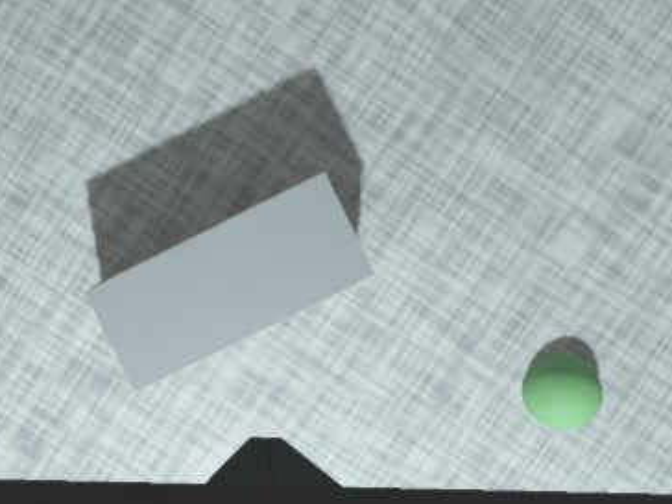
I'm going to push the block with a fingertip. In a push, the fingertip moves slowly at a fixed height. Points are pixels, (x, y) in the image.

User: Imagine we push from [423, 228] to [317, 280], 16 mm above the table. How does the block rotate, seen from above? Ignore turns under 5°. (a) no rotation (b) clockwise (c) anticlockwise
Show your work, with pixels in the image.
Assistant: In the image, it goes mostly left.
The center of mass is at [228, 277].
The push's line passes below the center of mass.
Pushing left, below the center of mass, turns it clockwise.
Answer: b
